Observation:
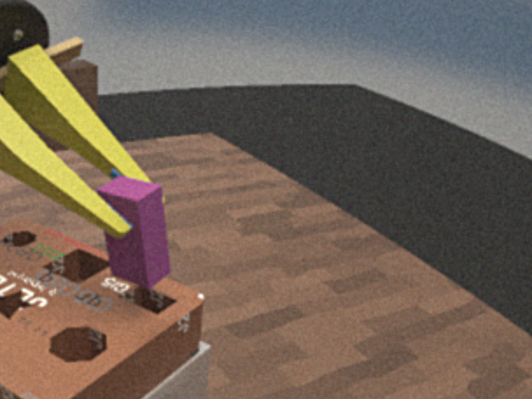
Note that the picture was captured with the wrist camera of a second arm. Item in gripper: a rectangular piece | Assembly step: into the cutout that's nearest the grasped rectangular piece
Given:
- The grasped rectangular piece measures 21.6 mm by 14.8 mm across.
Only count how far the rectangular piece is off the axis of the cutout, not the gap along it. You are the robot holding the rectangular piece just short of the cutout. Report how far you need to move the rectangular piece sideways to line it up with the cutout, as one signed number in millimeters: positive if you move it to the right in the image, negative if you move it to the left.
+3.7 mm

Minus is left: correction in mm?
3.7 mm

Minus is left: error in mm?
-3.7 mm

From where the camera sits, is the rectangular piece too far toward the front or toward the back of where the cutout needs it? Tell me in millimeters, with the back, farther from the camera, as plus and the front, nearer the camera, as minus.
-7.6 mm

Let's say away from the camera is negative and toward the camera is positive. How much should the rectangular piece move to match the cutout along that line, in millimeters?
-7.6 mm

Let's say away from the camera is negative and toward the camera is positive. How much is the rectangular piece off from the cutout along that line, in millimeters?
+7.6 mm

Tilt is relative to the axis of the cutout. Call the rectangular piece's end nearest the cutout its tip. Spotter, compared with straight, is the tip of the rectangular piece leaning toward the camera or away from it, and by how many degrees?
Away from the camera, 3.7°

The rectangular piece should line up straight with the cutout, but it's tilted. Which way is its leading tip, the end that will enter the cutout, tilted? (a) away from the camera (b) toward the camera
a

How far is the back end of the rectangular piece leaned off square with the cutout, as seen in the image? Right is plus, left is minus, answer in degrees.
-7.5°

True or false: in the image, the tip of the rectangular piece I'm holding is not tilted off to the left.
True
